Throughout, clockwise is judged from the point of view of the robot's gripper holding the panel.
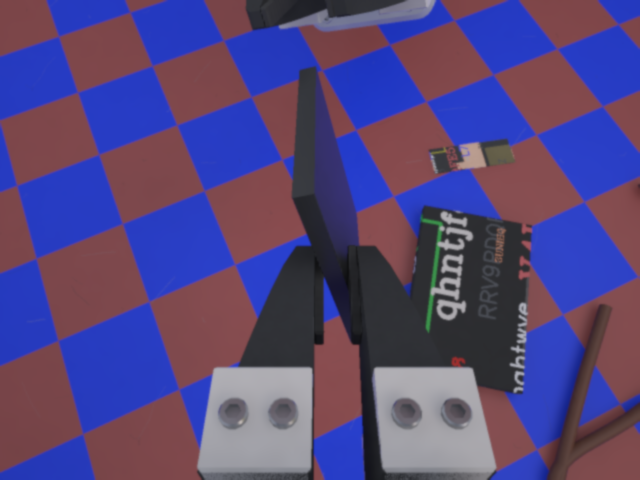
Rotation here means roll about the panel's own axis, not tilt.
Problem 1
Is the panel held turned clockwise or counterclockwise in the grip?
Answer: Counterclockwise
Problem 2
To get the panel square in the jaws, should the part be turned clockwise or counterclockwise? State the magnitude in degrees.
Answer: Clockwise, 14 deg
